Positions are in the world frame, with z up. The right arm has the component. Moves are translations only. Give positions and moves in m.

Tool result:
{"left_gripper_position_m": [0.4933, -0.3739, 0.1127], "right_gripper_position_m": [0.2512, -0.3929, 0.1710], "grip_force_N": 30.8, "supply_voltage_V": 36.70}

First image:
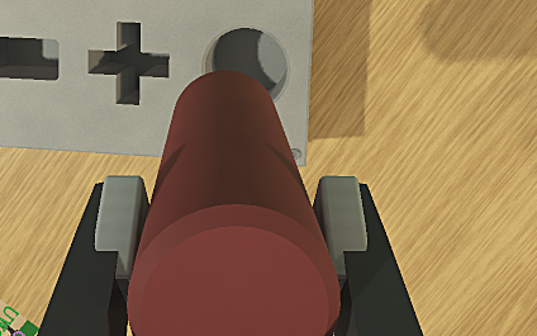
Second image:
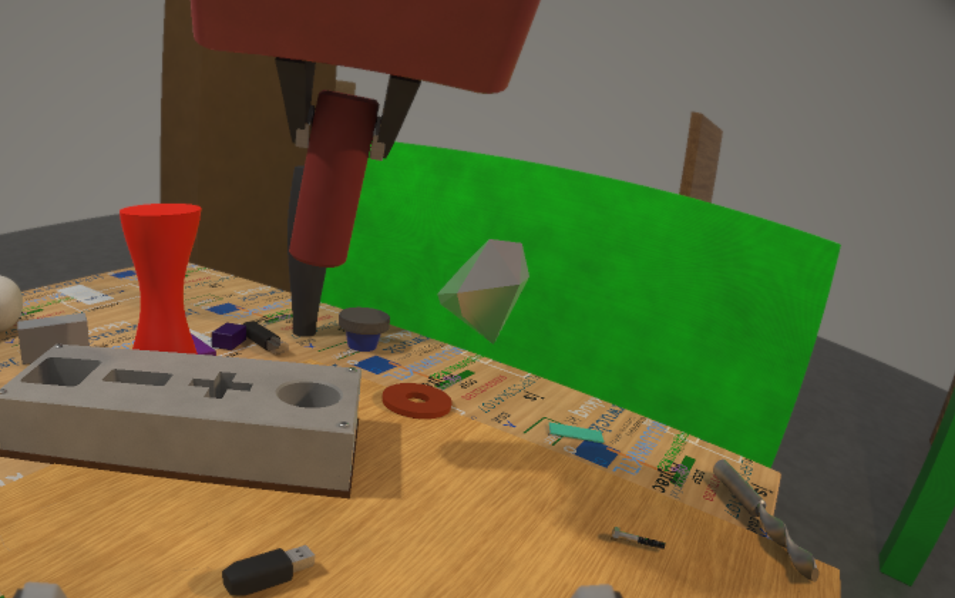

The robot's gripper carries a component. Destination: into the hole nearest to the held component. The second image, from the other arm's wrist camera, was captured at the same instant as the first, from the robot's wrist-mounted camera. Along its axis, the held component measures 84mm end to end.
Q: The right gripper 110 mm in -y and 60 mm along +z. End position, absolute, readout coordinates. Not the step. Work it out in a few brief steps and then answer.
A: Now at [0.2512, -0.3929, 0.1710]
Move by [0.0000, -0.1100, 0.0600]
x: 0.2512 + 0.0000 = 0.2512
y: -0.3929 - 0.1100 = -0.5029
z: 0.1710 + 0.0600 = 0.2310
Answer: [0.2512, -0.5029, 0.2310]
